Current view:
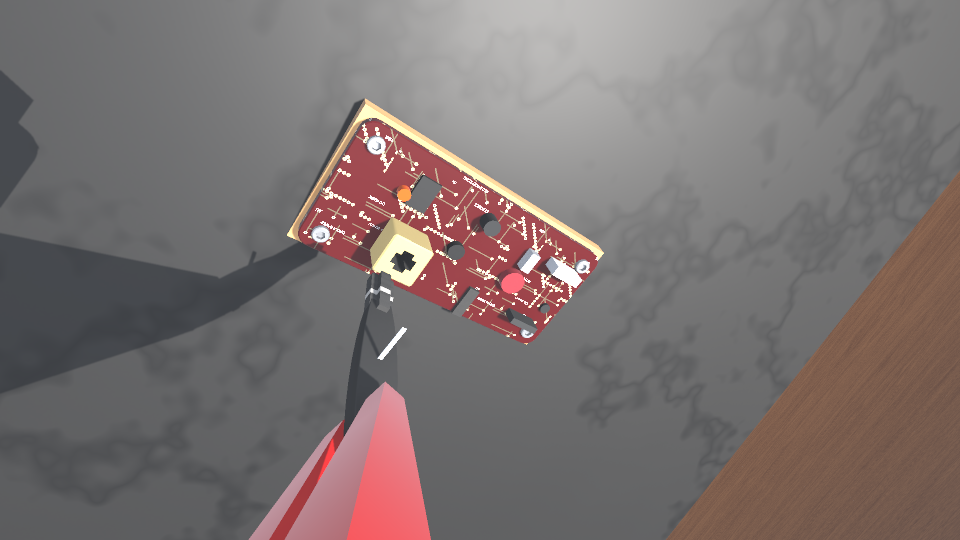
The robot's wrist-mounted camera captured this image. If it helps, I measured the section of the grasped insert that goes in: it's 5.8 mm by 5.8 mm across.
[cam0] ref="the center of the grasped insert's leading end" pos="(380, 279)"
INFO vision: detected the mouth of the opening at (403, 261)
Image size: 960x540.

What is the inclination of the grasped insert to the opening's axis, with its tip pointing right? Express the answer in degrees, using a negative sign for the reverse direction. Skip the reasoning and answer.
8

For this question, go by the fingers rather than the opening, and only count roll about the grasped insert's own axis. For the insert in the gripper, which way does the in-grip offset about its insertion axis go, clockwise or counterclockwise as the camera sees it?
counterclockwise

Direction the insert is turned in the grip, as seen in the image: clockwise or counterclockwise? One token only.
counterclockwise

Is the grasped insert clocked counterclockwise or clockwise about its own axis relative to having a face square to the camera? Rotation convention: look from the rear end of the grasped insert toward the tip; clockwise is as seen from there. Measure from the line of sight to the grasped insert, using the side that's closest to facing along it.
clockwise

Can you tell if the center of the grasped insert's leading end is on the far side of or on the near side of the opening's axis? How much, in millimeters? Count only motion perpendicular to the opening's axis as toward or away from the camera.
6.7 mm to the near side

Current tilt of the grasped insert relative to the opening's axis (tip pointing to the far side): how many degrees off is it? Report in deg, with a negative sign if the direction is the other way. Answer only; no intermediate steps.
-5

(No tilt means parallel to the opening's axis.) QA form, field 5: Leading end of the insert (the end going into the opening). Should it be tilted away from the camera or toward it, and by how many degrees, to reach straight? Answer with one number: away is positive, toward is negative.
5°
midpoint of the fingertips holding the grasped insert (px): (365, 413)
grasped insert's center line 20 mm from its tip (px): (376, 338)
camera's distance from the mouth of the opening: 15.0 cm
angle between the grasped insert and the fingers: 21 deg
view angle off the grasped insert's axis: 38 deg
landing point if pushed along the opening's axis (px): (375, 245)
